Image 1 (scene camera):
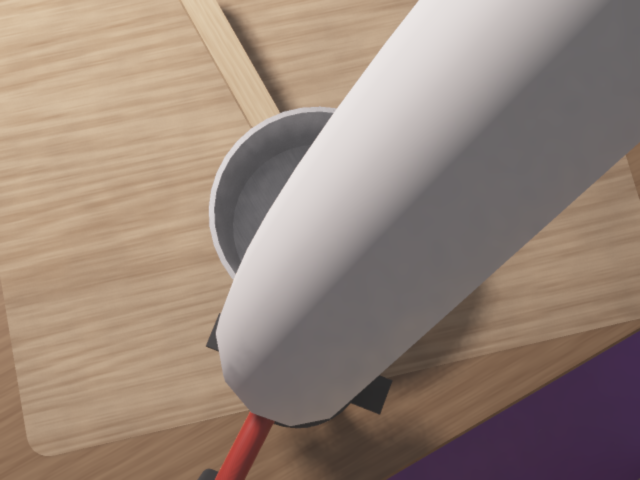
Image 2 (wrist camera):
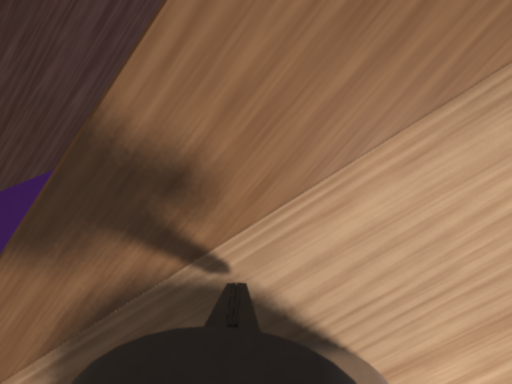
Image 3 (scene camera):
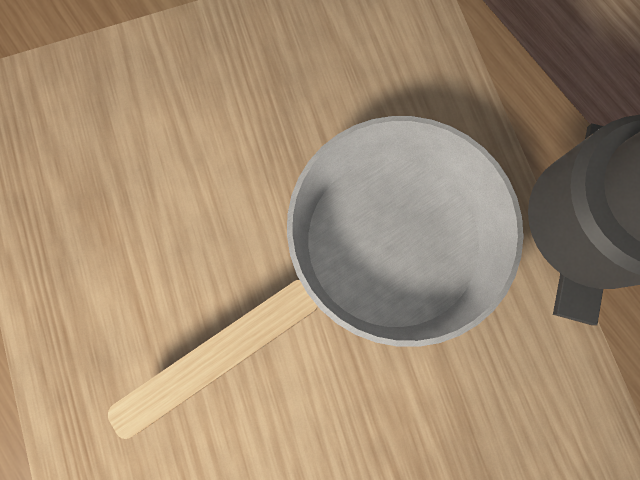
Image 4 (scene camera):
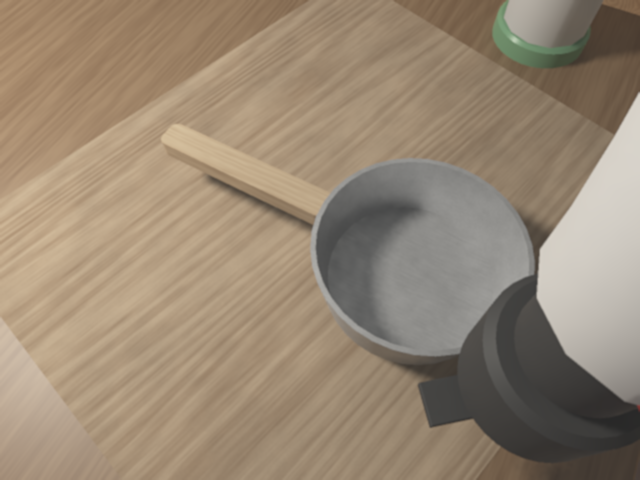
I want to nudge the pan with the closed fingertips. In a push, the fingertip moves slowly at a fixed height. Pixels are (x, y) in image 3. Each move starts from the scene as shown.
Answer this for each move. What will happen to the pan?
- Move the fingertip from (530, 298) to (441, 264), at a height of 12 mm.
It slides along with almost no turn.
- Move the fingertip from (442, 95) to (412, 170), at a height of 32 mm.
It slides along with almost no turn.
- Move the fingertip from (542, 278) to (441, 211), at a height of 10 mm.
It slides, and turns counterclockwise by about 15° (seen from above).
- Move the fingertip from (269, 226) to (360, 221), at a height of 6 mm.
It slides, and turns clockwise by about 15° (seen from above).
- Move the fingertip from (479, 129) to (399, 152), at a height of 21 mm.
It slides, and turns counterclockwise by about 20° (seen from above).
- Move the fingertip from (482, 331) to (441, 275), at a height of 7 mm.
It slides, and turns counterclockwise by about 15° (seen from above).
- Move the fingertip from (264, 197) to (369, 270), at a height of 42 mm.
It slides, and turns counterclockwise by about 20° (seen from above).
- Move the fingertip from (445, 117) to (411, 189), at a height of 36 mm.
It slides along with almost no turn.
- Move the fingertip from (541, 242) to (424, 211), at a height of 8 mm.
It slides, and turns counterclockwise by about 10° (seen from above).
